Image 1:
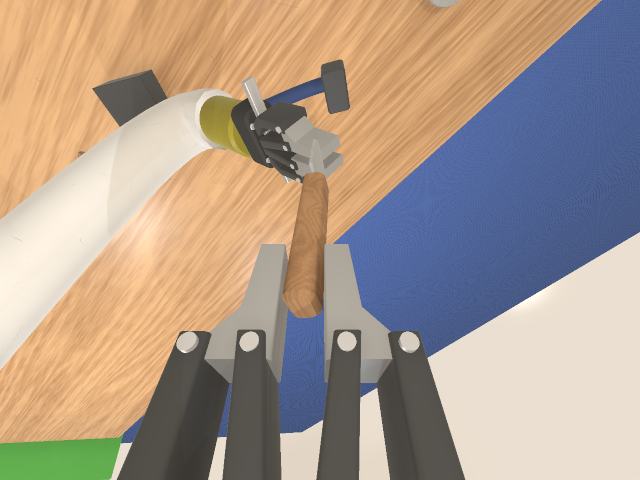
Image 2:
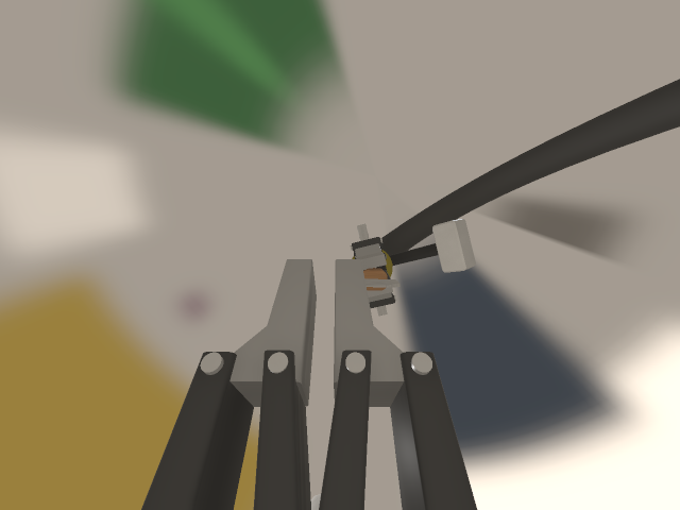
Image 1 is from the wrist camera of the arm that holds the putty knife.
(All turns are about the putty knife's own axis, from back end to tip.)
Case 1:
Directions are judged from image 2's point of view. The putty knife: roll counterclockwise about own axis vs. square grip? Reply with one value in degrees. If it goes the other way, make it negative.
-14
